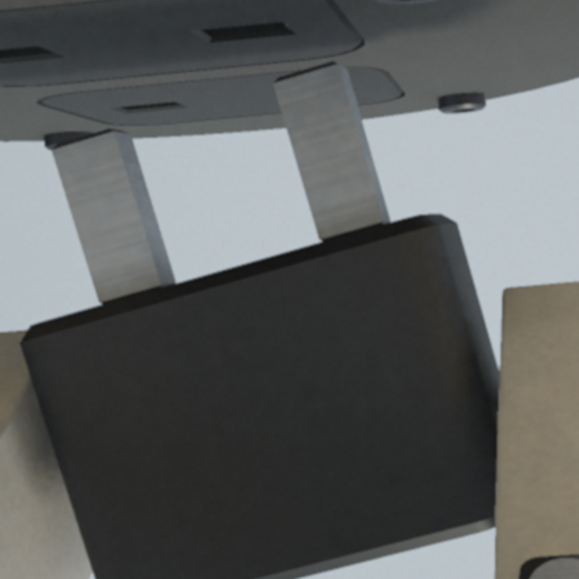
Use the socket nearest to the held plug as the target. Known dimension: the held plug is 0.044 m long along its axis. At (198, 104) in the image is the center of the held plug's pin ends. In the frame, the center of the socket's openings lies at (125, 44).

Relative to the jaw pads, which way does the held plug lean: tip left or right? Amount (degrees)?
left, 10.4°
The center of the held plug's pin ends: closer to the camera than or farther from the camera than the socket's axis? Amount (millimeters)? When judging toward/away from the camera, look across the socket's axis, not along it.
farther, 0.4 mm
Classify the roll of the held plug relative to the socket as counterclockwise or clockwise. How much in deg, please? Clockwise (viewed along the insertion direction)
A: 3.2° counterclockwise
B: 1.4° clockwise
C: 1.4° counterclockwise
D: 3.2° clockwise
A
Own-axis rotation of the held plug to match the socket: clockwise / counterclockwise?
clockwise
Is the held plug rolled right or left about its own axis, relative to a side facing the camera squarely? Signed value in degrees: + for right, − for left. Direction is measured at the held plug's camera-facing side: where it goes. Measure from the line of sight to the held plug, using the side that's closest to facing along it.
-17.1
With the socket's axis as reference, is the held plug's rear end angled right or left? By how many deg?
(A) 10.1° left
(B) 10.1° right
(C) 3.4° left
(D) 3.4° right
B
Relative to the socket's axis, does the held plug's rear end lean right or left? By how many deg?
right, 10.1°
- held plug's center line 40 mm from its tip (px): (319, 507)
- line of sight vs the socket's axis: 78.7°
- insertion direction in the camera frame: [-0.09, -0.99, -0.07]
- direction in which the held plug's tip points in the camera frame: [-0.27, -0.96, -0.08]
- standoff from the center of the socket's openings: 5.7 mm
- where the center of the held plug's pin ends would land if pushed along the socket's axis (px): (191, 42)
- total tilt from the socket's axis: 10.4°
